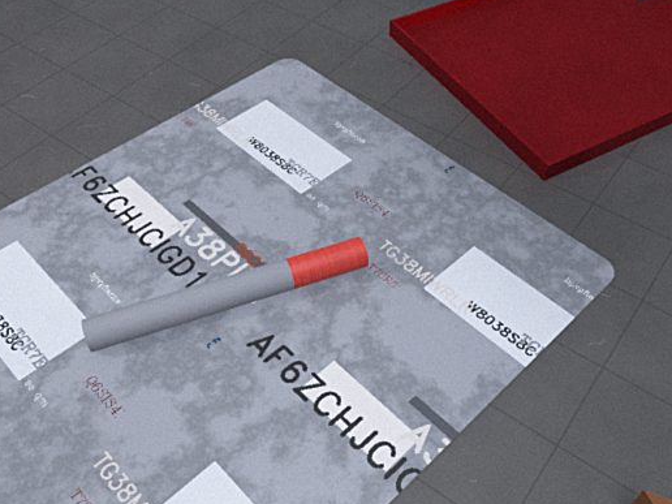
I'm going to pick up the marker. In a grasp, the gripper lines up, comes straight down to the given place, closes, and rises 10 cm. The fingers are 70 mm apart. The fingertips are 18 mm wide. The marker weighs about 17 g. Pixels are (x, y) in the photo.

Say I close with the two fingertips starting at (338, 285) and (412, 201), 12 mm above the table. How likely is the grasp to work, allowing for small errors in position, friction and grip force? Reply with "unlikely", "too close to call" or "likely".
unlikely
